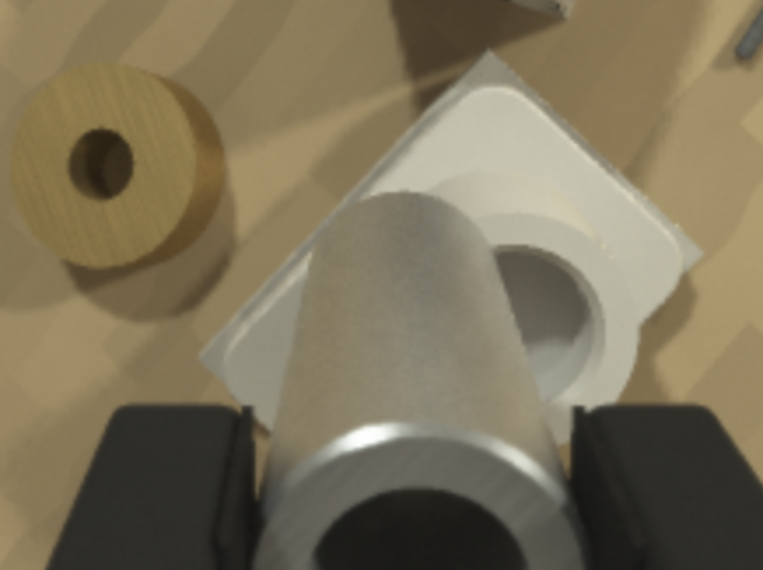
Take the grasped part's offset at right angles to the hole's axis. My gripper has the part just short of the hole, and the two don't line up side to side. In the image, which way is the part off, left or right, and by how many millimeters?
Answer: Left, 17.0 mm
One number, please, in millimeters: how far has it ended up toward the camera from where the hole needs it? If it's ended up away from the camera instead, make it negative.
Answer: +22.0 mm
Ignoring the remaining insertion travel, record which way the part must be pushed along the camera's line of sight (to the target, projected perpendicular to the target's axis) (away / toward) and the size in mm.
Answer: Away, 22.0 mm
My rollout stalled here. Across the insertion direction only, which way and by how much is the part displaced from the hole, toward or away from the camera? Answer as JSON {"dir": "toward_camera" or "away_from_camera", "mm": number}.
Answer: {"dir": "toward_camera", "mm": 22.0}
